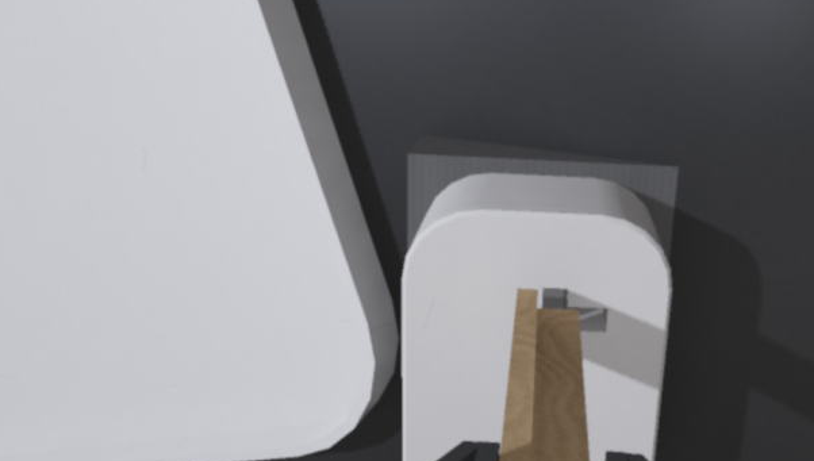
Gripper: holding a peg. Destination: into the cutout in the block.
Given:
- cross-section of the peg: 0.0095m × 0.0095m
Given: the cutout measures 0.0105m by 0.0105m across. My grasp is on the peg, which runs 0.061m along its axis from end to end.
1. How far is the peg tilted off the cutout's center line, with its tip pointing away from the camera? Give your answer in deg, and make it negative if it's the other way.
0.0
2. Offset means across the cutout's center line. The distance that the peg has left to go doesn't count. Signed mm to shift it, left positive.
-4 mm
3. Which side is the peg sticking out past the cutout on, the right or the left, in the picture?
left
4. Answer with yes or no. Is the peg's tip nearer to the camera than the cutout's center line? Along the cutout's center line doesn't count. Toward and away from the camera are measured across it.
yes
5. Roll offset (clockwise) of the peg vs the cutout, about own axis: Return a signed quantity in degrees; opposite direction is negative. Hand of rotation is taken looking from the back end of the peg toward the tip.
+0.6
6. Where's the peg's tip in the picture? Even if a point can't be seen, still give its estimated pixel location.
(547,316)
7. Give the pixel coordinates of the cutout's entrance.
(574,319)
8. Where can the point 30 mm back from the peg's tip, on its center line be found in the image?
(545,446)
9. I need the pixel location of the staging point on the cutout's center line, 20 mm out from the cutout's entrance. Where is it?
(578,394)
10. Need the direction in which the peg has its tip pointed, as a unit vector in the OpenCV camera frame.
[-0.02, -0.26, 0.97]
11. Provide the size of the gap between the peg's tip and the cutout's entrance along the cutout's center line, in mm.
3 mm
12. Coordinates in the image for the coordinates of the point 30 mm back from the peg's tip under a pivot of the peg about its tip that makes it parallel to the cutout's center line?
(545,446)
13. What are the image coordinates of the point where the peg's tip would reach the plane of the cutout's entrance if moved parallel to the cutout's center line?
(547,305)
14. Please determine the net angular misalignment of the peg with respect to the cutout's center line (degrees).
0.0°
